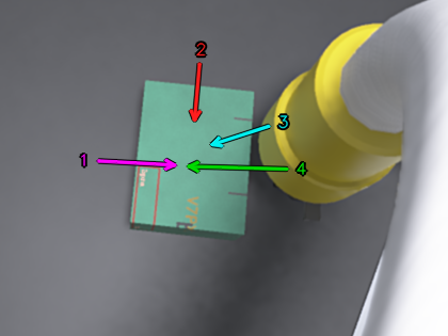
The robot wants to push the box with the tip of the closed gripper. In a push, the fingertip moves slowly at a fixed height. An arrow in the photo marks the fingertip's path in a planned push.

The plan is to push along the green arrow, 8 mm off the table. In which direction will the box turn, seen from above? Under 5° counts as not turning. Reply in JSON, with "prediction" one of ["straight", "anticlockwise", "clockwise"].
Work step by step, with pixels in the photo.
The push goes from (286, 169) to (189, 166).
In the photo, it goes mostly left.
The center of mass is at (190, 162). Projected to the push's height, it's at (188, 166).
The push's line passes through the center of mass.
Pushing left, through the center of mass, slides it with almost no turn.
Answer: {"prediction": "straight"}
